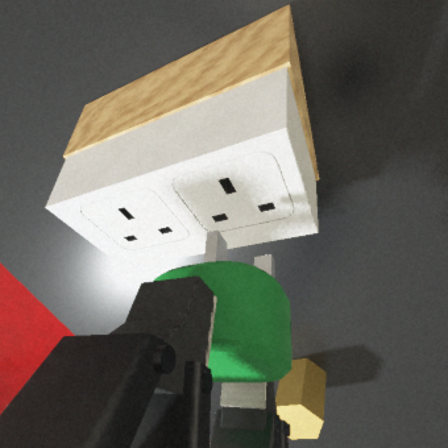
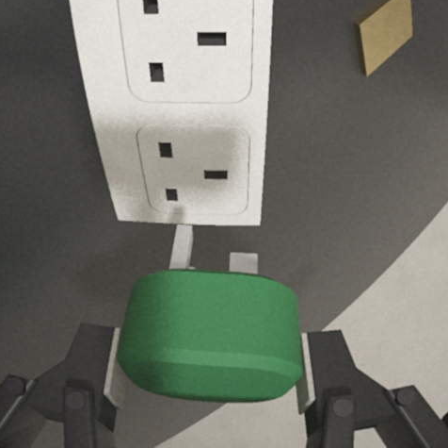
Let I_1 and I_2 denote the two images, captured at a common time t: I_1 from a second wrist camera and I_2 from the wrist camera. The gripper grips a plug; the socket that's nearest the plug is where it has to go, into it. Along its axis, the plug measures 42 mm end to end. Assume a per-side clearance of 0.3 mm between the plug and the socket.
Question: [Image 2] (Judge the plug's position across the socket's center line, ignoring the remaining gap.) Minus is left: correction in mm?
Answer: -10.1 mm
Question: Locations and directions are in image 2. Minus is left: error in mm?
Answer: 10.1 mm
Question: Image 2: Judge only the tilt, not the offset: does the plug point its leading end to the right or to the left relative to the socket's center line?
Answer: Right
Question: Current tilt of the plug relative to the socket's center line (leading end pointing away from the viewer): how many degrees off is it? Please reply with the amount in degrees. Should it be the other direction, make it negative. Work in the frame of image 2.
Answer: -1
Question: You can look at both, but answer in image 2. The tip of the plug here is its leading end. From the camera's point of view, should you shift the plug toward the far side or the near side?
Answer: The near side
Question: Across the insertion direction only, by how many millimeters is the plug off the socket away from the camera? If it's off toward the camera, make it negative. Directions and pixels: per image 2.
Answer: +2.3 mm
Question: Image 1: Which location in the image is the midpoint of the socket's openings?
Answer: [234, 198]
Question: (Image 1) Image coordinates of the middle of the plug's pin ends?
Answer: [225, 248]
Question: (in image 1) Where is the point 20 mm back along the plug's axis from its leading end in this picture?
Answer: [222, 301]
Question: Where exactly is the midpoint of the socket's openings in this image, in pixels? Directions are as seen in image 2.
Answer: [194, 174]
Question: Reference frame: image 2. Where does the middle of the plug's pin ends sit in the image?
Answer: [218, 254]
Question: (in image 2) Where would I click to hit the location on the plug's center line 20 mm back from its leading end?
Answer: [214, 312]
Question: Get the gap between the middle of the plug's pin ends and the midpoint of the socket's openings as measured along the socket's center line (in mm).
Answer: 32.5
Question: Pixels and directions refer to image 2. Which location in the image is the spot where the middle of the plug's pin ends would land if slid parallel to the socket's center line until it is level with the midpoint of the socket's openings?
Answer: [222, 181]
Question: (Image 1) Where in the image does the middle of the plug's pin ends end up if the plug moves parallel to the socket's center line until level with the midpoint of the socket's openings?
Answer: [232, 179]
